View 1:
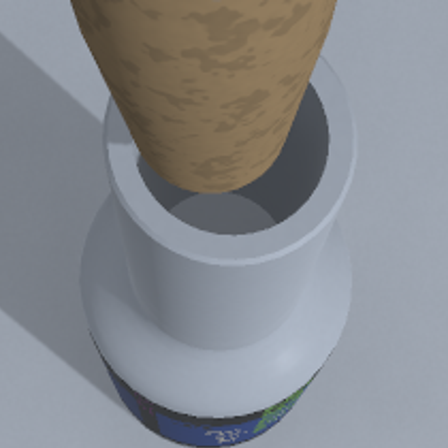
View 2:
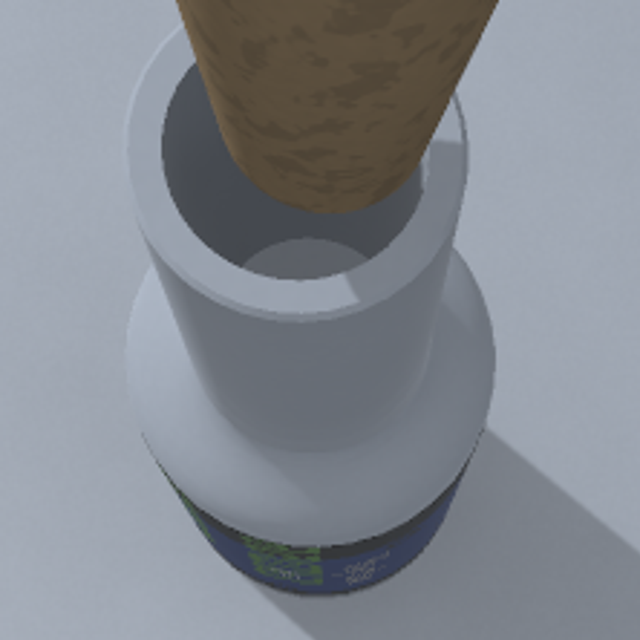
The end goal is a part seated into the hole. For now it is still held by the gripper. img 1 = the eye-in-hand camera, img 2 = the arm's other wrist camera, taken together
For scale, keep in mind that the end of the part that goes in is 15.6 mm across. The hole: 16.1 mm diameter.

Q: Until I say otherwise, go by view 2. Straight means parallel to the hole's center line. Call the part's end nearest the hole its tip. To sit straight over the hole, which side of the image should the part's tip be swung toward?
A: Right
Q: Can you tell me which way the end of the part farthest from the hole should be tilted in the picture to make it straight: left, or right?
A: Left
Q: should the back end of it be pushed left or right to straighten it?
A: left
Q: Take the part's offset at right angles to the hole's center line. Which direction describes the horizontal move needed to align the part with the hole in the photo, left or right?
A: Left
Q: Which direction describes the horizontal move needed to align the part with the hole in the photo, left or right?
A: Left
